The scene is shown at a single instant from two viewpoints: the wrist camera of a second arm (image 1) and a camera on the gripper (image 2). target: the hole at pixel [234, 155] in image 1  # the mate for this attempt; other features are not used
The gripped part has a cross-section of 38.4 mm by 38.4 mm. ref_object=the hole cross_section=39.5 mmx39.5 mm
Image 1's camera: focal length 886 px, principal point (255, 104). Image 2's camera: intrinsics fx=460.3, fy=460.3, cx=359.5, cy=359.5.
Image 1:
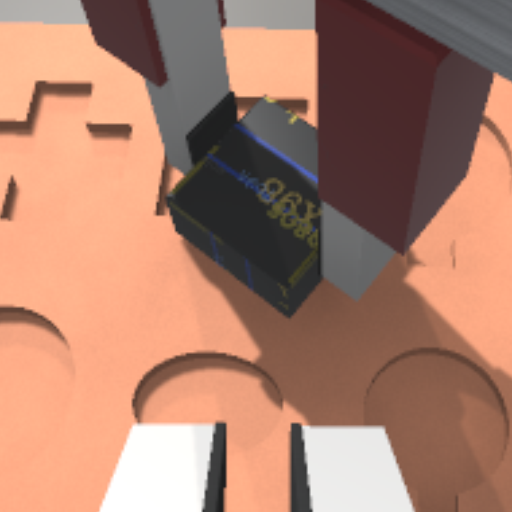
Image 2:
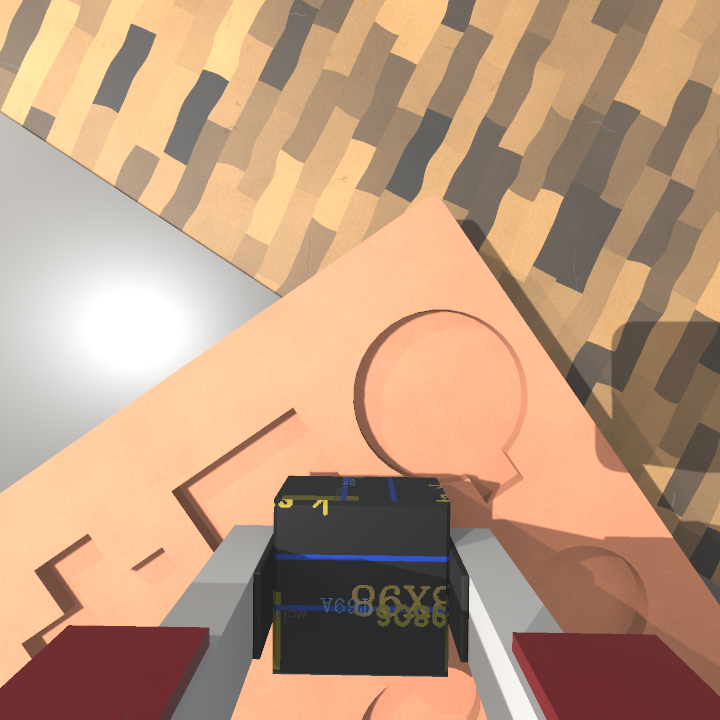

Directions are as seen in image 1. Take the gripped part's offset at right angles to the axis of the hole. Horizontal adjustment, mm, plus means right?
-9.4 mm
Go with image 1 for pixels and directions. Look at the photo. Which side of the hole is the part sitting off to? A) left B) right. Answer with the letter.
B
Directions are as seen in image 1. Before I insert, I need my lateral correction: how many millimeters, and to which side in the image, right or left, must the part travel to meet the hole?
9.4 mm, left
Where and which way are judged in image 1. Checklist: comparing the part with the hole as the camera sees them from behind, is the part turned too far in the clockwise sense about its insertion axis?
Yes
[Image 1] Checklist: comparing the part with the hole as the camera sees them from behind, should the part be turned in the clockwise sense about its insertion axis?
No
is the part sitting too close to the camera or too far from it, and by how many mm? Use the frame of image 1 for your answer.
too close to the camera, 23.2 mm
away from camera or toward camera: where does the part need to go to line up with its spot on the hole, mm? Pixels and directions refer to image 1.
away from camera, 23.2 mm
